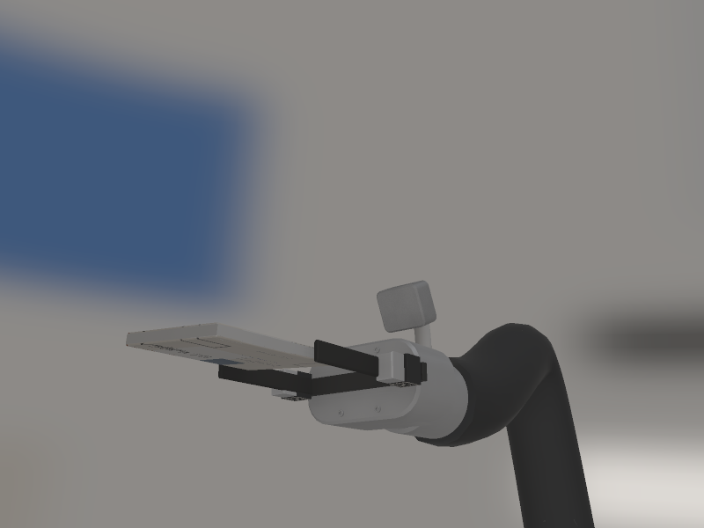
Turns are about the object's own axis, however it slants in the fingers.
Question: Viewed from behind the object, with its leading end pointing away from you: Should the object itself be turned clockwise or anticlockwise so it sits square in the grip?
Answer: Clockwise
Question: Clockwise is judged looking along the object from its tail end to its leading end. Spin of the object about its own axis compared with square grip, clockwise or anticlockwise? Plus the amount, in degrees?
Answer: 5° anticlockwise
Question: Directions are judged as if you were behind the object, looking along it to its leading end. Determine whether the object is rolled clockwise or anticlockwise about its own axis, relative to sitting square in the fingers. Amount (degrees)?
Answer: 5° anticlockwise
